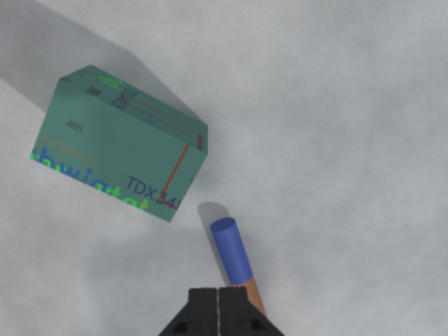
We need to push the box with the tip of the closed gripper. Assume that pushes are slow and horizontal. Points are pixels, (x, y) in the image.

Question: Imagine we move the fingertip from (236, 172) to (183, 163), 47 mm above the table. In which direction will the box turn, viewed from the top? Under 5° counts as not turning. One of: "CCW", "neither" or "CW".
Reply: neither
